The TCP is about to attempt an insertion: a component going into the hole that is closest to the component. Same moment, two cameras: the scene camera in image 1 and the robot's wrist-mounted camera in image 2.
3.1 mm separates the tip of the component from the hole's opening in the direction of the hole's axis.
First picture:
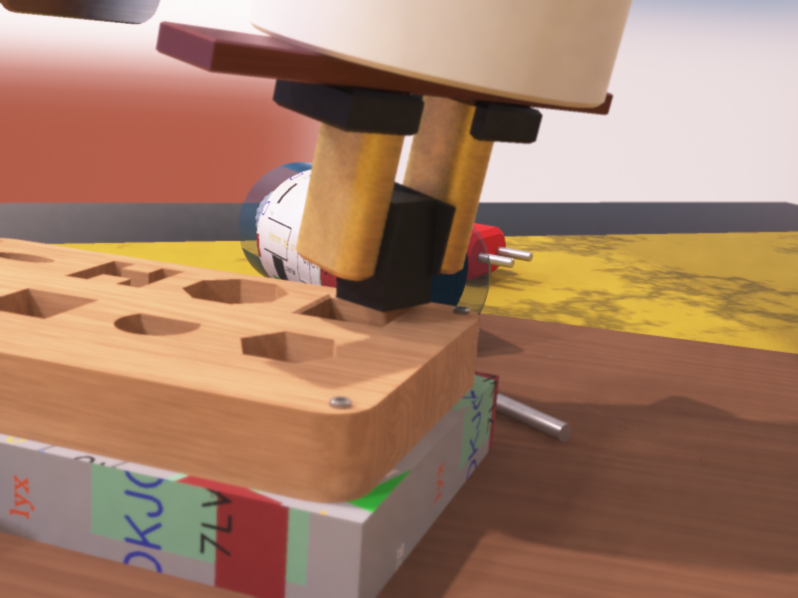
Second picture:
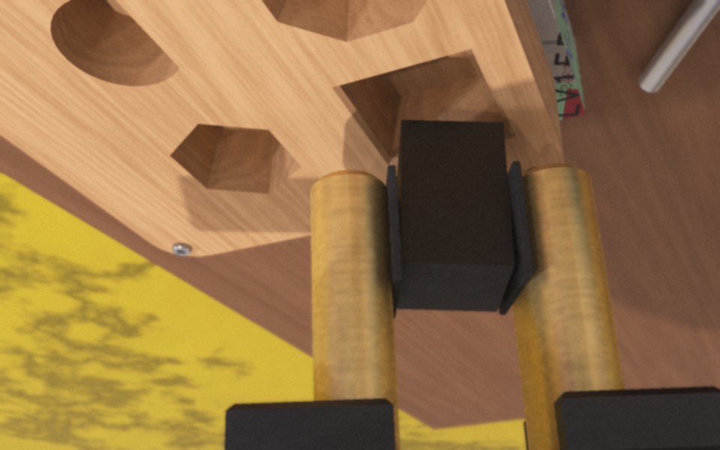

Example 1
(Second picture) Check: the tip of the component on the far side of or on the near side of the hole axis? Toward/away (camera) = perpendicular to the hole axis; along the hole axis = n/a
far side
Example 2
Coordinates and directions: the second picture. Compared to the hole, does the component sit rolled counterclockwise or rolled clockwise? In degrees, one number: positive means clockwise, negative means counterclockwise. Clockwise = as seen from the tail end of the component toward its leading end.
24
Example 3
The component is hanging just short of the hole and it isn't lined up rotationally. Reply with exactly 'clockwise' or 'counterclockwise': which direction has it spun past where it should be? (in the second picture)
clockwise
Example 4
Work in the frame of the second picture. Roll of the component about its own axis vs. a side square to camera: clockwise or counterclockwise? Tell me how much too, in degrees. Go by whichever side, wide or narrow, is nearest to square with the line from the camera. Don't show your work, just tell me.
clockwise, 7°
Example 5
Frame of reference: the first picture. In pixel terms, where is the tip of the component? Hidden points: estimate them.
(382, 300)
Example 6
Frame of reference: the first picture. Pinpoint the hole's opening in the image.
(354, 309)
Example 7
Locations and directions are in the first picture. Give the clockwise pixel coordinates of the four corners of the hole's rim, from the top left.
(295, 312), (330, 294), (410, 306), (379, 326)
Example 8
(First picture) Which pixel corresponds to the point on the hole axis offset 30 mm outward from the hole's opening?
(361, 187)
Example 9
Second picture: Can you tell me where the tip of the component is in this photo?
(447, 150)
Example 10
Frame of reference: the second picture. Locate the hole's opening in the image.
(427, 113)
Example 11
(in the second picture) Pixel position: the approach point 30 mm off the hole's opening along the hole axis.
(430, 278)
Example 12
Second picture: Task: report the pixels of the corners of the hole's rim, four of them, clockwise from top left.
(338, 89), (471, 52), (509, 135), (391, 162)
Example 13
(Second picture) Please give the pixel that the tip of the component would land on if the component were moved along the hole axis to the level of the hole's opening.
(446, 135)
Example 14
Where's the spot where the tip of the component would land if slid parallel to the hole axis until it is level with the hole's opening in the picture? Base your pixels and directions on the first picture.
(381, 312)
